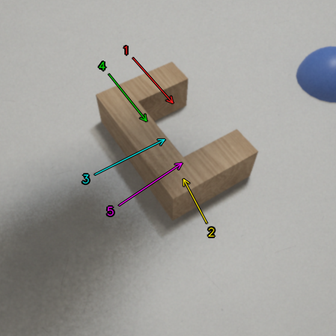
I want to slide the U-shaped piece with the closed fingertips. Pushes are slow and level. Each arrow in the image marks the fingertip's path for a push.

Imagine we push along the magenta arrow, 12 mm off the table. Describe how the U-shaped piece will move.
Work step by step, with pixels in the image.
The push goes from [119, 205] to [181, 163].
In the image, it goes mostly right.
The center of mass is at [164, 138].
The push's line passes below the center of mass.
Pushing right, below the center of mass, turns it counterclockwise.
Answer: It slides, and turns counterclockwise by about 30° (seen from above).
